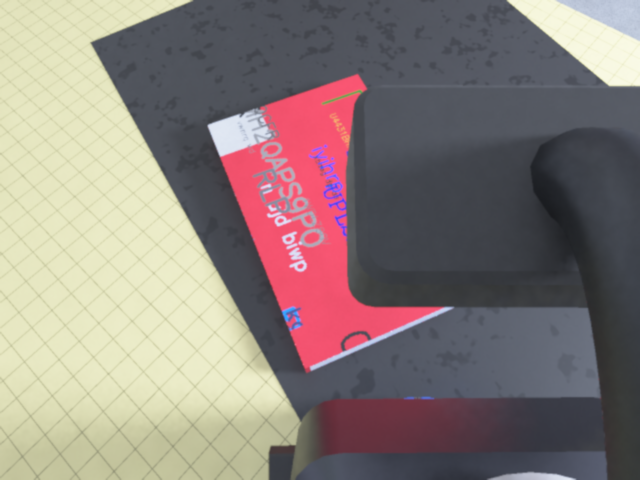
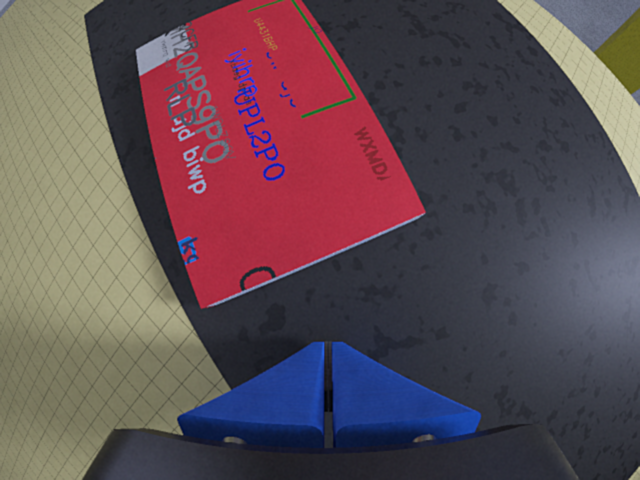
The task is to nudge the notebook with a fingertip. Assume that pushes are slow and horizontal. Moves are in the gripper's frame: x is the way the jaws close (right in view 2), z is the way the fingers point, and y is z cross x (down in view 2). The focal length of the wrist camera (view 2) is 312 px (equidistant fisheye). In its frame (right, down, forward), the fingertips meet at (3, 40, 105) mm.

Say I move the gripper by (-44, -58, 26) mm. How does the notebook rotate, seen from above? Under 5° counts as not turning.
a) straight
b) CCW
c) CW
c

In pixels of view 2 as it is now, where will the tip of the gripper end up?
(213, 180)

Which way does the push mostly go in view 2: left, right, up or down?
up

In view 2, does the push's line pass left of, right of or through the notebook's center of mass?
Left of it
